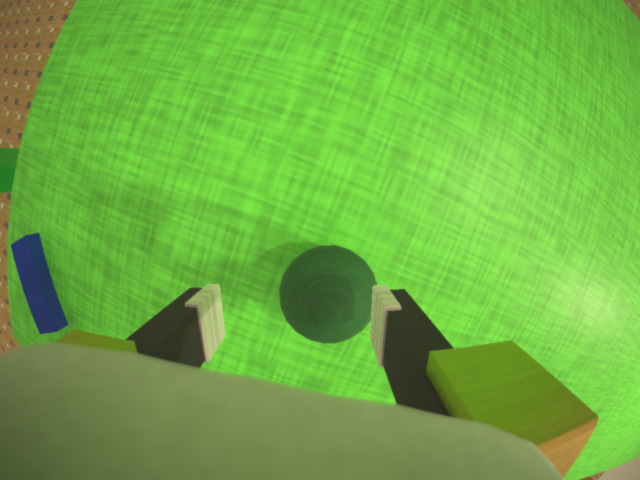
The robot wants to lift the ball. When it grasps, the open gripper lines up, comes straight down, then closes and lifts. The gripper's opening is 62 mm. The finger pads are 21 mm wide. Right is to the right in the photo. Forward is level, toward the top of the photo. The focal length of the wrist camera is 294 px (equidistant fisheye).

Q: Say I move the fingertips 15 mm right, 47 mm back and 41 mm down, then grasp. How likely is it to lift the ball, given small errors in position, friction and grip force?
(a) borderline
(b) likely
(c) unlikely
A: c

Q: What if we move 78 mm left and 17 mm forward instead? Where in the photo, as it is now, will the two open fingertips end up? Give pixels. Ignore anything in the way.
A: (83, 266) and (184, 271)

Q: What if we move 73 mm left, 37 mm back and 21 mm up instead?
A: (90, 381) and (196, 407)

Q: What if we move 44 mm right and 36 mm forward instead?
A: (327, 225) and (474, 226)

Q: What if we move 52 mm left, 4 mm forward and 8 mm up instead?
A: (113, 301) and (239, 311)
